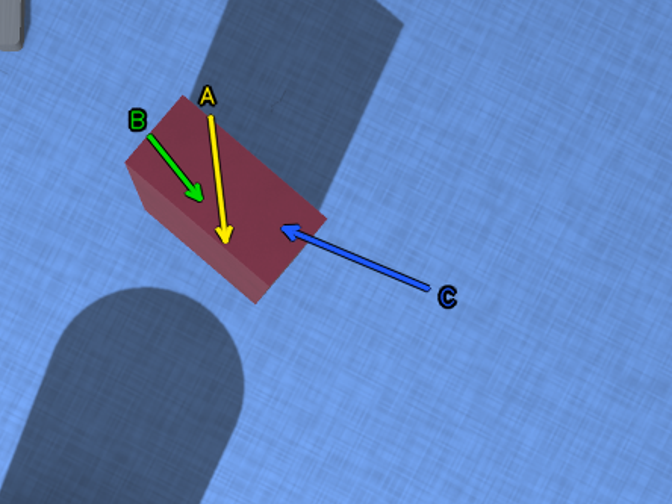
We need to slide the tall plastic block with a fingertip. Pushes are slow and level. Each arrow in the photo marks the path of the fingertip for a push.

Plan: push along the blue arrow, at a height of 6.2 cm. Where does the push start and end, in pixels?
From (427, 288) to (284, 228)

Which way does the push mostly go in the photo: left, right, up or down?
left

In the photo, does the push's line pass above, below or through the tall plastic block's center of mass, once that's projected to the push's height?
Through it

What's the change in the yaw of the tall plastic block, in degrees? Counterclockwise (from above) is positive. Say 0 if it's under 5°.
0
